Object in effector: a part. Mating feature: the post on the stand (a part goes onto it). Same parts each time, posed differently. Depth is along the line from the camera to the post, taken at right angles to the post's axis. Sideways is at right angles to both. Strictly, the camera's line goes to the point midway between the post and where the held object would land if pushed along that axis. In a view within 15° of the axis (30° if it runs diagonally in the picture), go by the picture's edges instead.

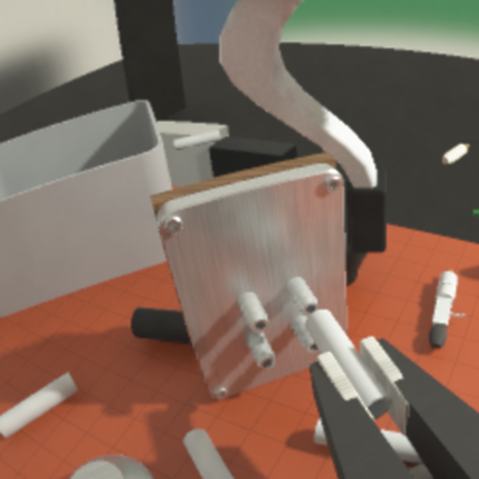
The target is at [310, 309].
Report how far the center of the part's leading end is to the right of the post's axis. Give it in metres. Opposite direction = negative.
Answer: 0.0000
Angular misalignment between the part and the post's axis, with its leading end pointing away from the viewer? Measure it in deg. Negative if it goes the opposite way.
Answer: 0

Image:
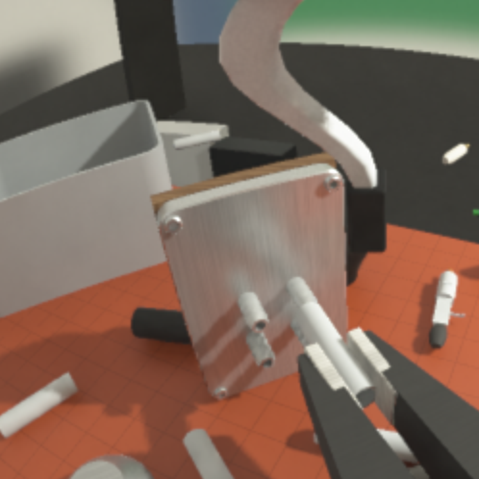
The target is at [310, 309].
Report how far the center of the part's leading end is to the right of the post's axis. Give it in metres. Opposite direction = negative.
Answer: -0.0019
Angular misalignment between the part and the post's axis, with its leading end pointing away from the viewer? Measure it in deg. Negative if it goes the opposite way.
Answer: 0

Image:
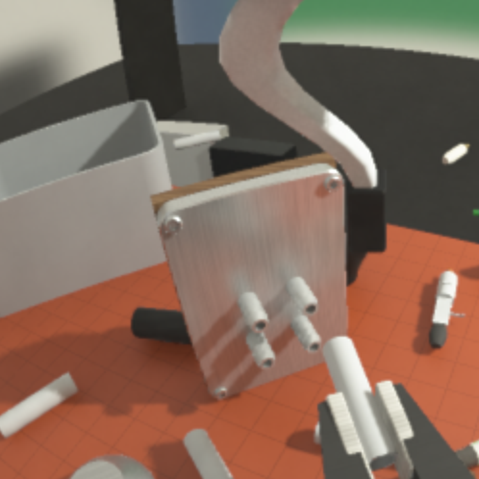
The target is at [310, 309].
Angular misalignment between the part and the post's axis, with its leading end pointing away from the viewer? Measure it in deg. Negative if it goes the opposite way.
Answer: -3

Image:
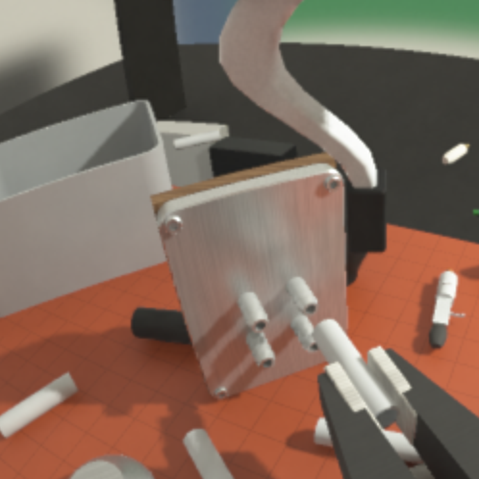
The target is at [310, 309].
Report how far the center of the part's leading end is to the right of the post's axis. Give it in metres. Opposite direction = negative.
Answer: 0.0000
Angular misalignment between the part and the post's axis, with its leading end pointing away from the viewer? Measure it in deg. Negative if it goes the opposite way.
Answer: +1

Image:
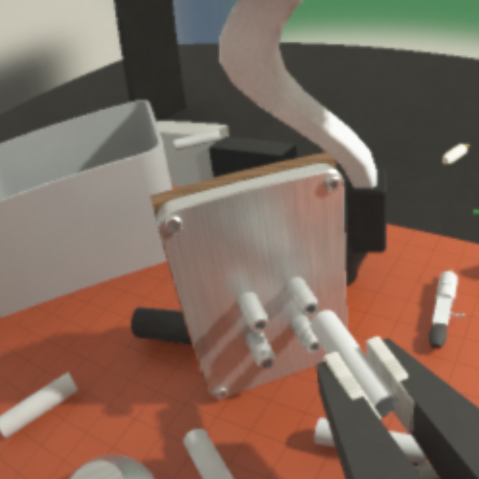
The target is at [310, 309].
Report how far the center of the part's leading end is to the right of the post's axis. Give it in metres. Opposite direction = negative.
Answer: +0.0013
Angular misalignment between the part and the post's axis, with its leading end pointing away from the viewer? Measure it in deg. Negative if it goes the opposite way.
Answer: 0

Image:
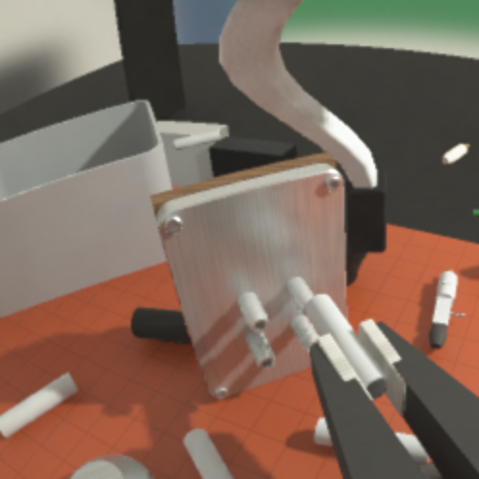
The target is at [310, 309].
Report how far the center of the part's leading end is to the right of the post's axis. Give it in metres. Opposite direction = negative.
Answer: +0.0033
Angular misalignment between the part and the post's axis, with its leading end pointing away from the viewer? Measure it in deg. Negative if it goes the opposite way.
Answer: 0

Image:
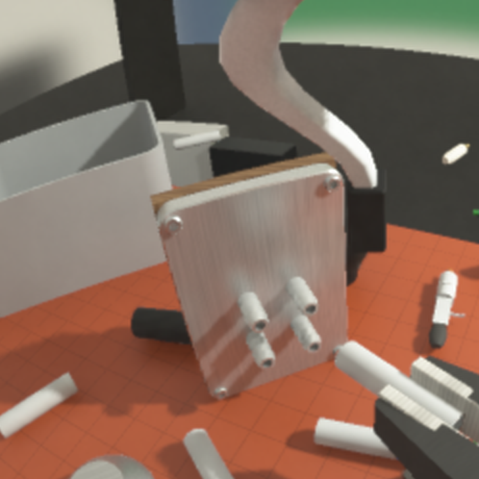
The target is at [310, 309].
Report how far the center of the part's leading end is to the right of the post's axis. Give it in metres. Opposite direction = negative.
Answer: +0.0016
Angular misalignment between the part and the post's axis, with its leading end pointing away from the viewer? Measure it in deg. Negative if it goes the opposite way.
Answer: -8

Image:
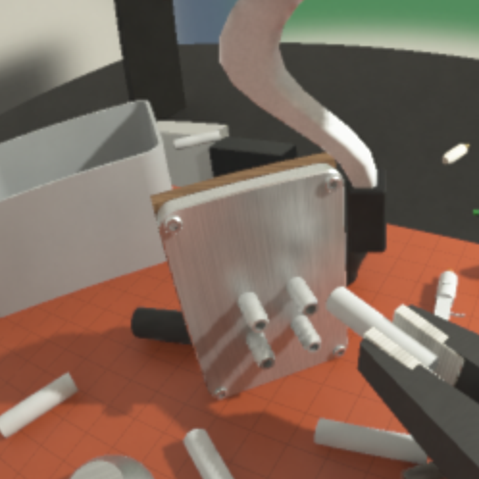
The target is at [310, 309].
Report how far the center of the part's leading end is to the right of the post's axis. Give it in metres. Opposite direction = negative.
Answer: +0.0106
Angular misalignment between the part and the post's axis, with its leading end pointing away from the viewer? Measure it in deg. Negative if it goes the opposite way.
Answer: -14
